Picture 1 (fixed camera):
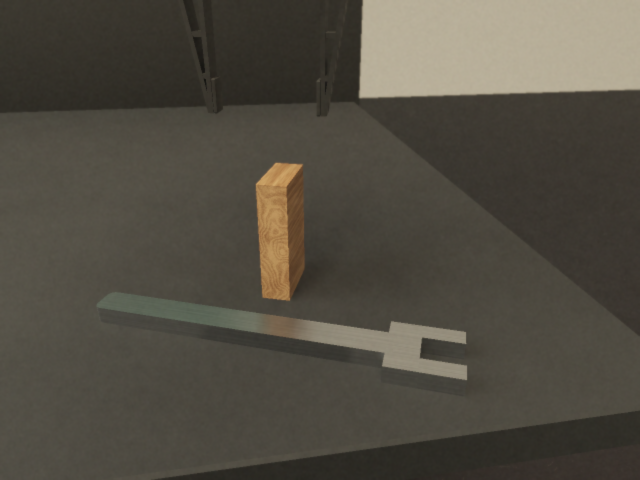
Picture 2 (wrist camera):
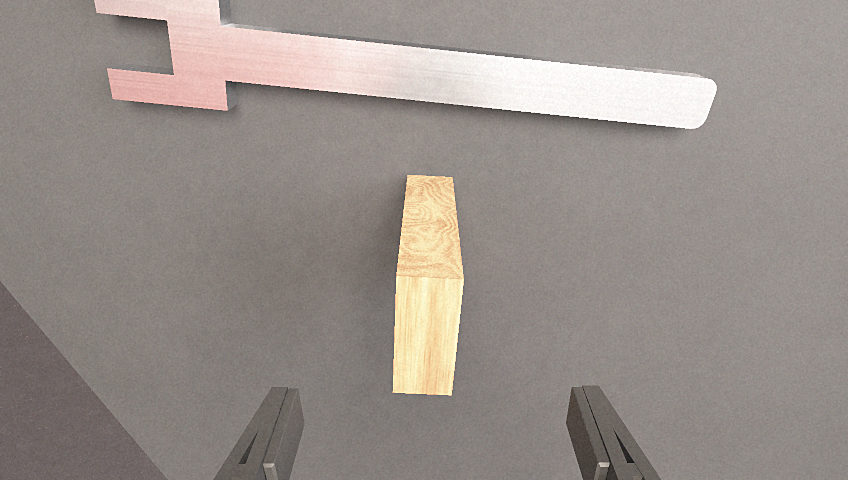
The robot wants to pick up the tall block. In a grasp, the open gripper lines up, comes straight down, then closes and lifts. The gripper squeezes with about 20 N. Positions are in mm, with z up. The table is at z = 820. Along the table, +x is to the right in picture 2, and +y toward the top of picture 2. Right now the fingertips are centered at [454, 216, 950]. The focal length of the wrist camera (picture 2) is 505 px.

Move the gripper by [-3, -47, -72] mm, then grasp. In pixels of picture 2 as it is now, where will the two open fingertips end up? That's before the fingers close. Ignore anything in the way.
[349, 354] and [501, 354]

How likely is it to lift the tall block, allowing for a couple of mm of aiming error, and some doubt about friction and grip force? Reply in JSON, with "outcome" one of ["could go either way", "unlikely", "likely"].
{"outcome": "could go either way"}

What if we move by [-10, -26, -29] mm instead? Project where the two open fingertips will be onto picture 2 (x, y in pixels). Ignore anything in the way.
[299, 394] and [498, 393]

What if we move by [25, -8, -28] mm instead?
[415, 352] and [629, 351]

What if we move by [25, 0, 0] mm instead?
[410, 406] and [678, 405]

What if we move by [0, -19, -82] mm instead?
[354, 280] and [510, 279]

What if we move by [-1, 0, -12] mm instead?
[310, 369] and [553, 367]
